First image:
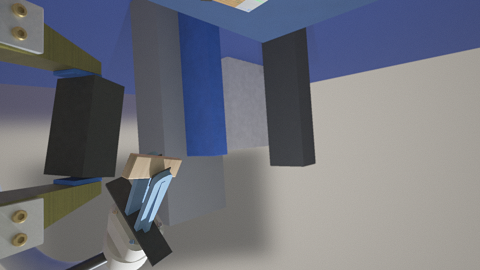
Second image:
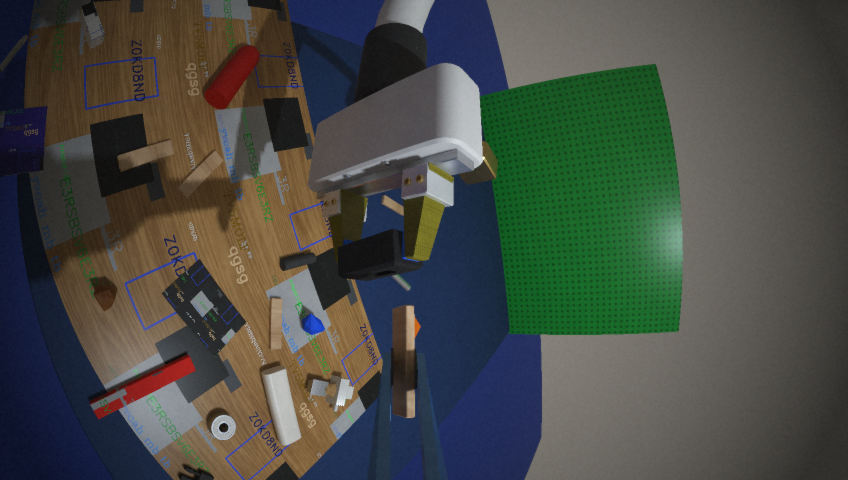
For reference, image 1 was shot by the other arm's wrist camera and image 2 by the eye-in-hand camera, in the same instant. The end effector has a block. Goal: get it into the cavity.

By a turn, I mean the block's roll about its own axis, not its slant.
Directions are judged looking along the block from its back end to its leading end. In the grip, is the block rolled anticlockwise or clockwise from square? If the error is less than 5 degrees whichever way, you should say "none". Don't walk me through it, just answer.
Clockwise
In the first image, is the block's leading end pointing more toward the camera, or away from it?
Toward
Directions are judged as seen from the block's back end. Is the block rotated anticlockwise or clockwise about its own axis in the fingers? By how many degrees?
29 degrees clockwise
